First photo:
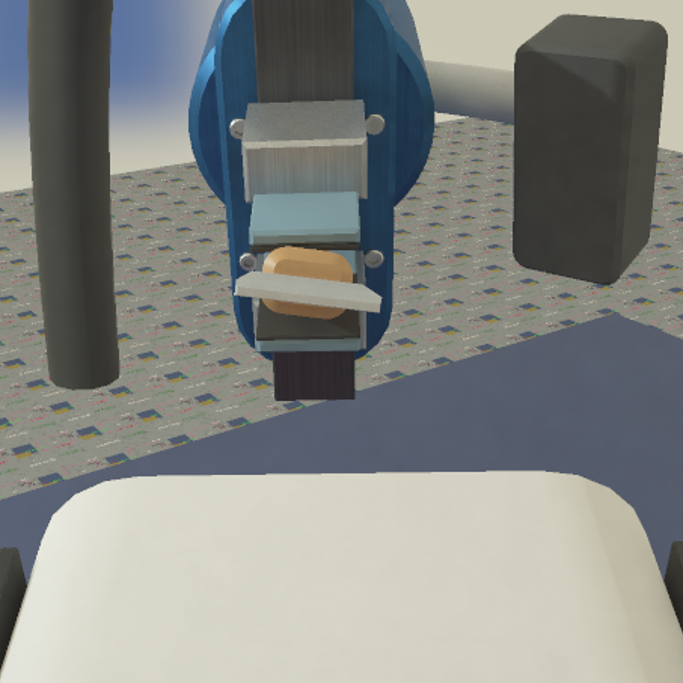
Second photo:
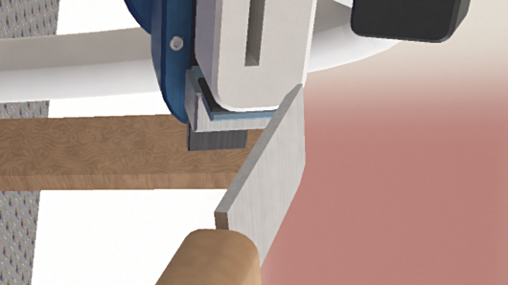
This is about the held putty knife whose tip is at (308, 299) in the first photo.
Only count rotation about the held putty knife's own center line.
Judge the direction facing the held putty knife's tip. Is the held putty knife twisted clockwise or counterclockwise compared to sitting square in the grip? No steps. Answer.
clockwise
